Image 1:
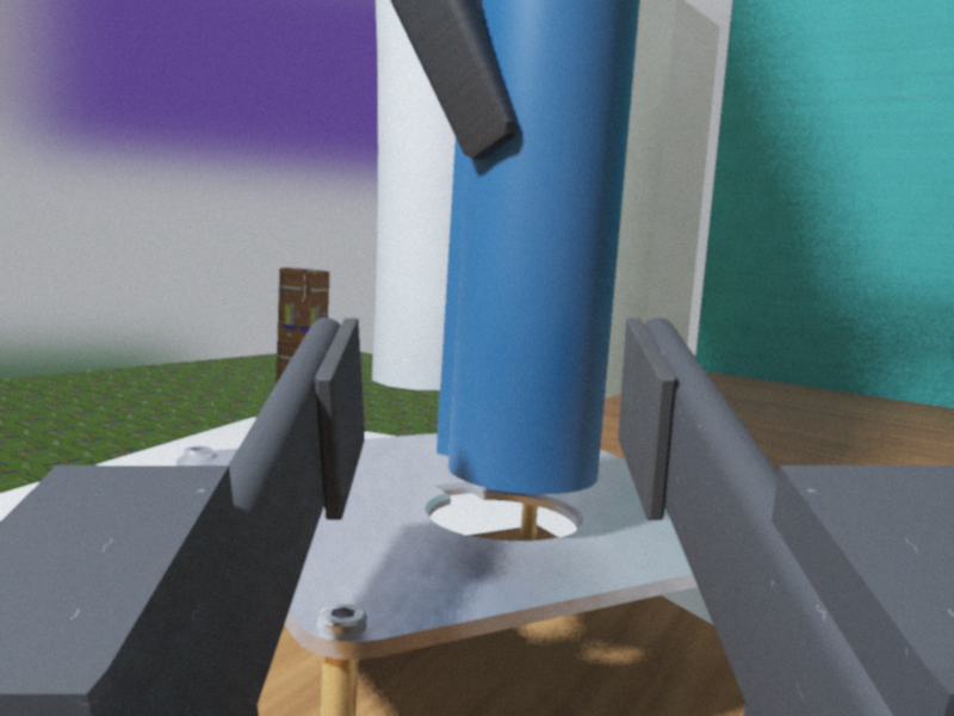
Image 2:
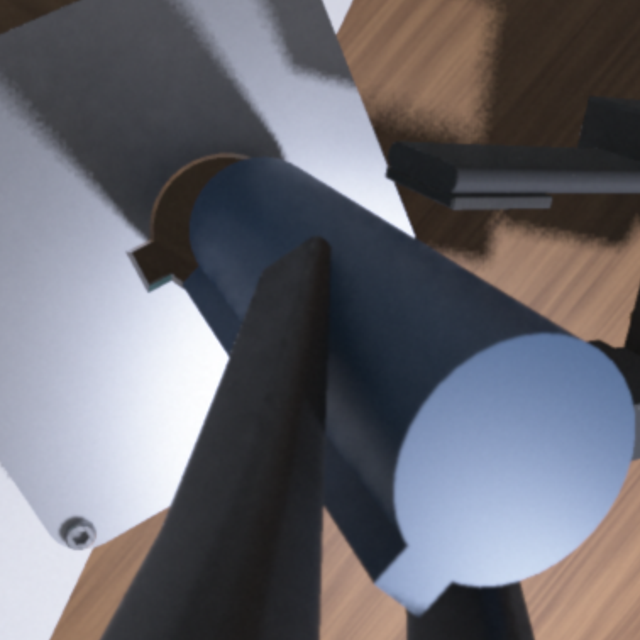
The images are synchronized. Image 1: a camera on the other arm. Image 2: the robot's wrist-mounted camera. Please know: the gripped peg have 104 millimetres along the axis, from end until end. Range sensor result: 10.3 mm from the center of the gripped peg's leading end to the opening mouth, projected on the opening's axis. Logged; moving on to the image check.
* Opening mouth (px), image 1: [503, 512]
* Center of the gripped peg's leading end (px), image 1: [522, 471]
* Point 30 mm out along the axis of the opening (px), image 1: [514, 368]
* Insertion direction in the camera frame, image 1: [-0.06, 0.99, 0.14]
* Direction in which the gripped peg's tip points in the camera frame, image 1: [-0.06, 0.99, 0.14]
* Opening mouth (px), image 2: [225, 227]
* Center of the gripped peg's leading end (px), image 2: [260, 227]
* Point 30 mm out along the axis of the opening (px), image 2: [262, 266]
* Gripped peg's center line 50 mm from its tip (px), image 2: [344, 303]
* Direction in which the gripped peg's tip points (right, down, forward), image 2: [-0.37, -0.26, 0.89]
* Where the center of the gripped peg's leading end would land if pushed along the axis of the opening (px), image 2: [247, 215]
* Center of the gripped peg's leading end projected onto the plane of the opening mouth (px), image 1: [518, 520]
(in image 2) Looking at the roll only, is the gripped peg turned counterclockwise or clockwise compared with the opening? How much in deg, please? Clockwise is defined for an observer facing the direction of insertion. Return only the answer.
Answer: Counterclockwise, 20°
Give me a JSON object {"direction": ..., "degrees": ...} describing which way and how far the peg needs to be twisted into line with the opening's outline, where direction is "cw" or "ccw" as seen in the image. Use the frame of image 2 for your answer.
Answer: {"direction": "cw", "degrees": 20}
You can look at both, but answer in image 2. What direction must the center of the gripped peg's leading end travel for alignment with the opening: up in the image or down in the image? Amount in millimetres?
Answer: Down, 2 mm
